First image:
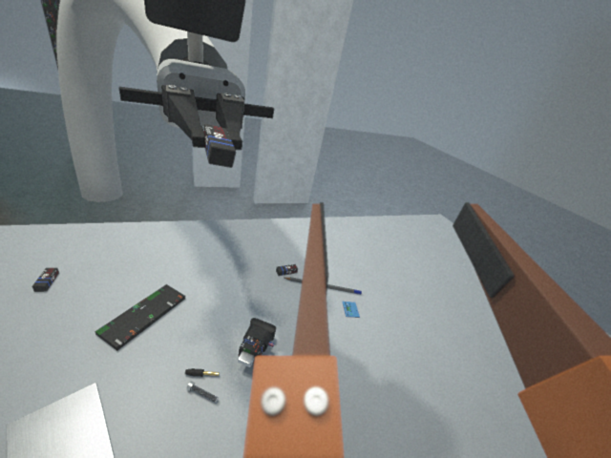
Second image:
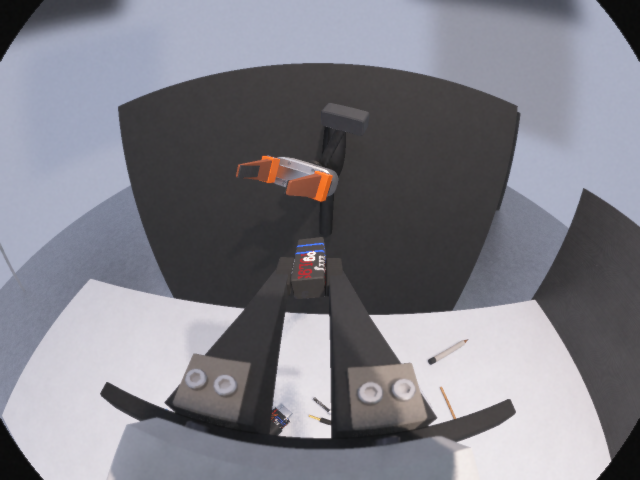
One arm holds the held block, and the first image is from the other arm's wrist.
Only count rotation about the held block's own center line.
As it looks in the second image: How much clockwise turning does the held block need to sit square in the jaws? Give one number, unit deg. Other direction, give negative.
8

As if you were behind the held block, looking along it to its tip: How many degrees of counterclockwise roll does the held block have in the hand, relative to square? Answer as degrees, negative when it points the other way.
8

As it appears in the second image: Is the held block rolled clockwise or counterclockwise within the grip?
Counterclockwise

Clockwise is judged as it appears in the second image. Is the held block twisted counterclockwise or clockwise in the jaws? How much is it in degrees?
Counterclockwise, 8°
